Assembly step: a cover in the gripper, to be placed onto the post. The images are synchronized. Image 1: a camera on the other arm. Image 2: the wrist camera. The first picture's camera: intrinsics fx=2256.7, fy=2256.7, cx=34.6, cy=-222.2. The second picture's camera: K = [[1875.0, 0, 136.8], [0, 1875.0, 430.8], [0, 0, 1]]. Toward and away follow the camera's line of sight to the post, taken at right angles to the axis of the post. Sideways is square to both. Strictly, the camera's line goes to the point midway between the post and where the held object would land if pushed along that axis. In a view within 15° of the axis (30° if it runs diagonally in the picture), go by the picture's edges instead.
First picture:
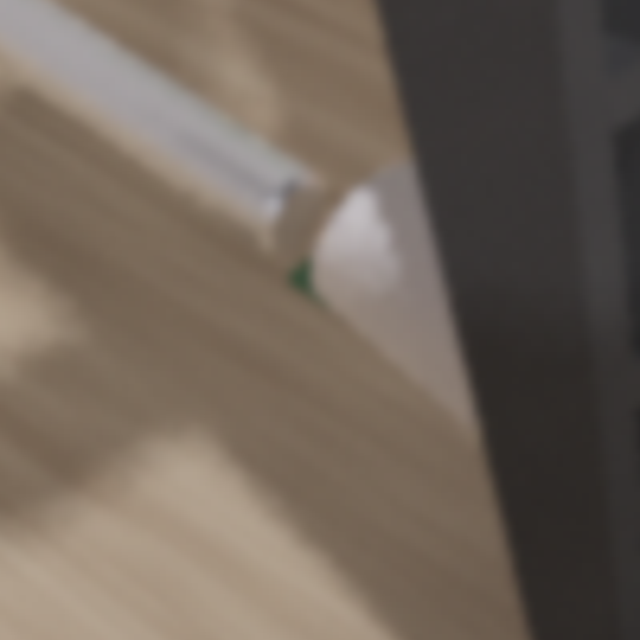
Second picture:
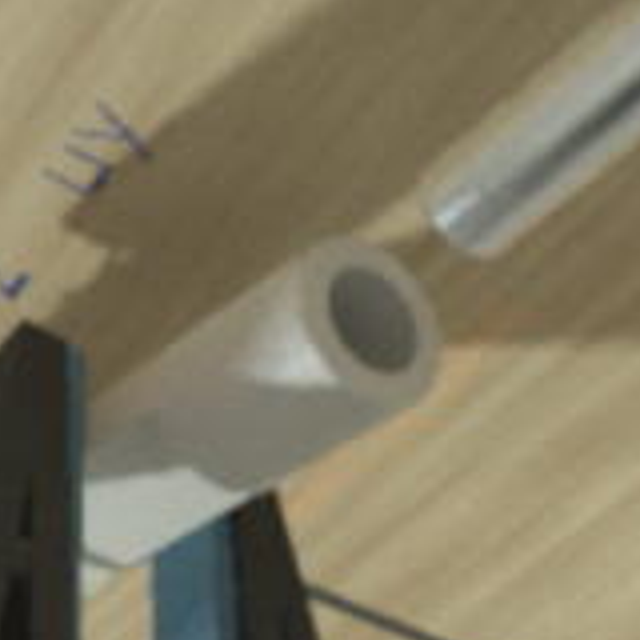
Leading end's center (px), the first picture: [369, 228]
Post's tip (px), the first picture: [299, 218]
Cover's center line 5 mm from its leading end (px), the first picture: [417, 268]
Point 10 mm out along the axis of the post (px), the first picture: [391, 280]
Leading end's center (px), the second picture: [373, 319]
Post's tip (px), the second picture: [454, 216]
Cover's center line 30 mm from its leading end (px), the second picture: [124, 477]
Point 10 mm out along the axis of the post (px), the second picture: [355, 297]
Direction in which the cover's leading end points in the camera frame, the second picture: [0.57, -0.37, -0.73]
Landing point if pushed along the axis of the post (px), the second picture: [453, 255]
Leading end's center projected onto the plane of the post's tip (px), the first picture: [298, 180]

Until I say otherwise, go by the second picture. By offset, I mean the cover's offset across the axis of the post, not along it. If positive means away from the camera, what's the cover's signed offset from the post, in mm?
-3 mm

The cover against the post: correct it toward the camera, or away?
away

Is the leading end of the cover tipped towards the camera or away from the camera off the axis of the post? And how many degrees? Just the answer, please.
Towards, 7.1°

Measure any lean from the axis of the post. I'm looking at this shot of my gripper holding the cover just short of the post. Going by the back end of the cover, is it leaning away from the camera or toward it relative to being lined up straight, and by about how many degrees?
Away from the camera, 7.1°
